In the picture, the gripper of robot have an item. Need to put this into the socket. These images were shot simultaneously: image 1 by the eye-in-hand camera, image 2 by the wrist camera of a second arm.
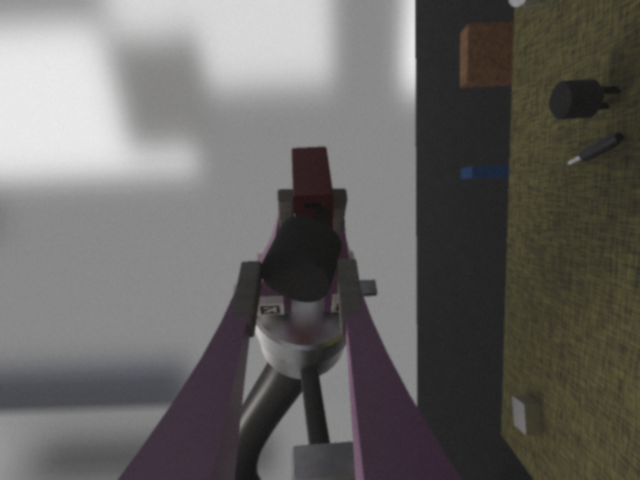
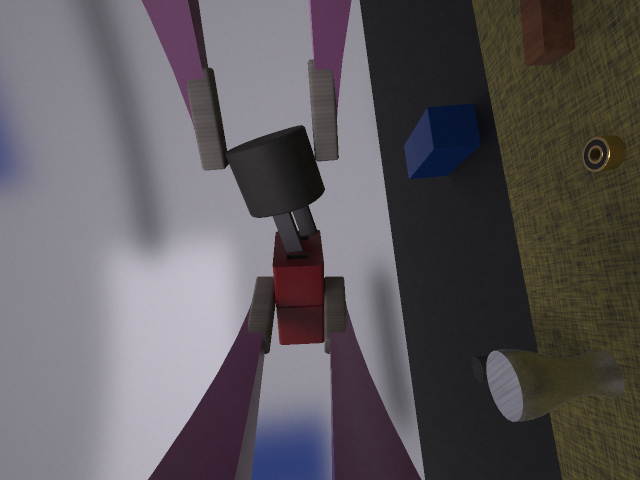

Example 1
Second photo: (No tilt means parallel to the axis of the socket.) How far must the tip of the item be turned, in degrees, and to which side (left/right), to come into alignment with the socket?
17 degrees, left

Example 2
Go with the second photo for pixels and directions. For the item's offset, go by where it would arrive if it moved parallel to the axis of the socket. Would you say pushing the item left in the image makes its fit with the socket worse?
No

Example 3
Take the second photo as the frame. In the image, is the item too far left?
No

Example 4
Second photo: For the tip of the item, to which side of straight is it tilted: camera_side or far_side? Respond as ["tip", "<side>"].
["tip", "camera_side"]

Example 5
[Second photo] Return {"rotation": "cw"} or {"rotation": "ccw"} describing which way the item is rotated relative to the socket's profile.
{"rotation": "cw"}

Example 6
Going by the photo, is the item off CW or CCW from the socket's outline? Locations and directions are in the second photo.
It's off 24° CW.

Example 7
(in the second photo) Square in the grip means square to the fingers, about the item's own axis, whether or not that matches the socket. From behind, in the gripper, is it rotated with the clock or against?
with

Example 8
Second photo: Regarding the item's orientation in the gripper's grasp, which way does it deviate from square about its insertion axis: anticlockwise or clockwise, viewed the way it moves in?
Clockwise
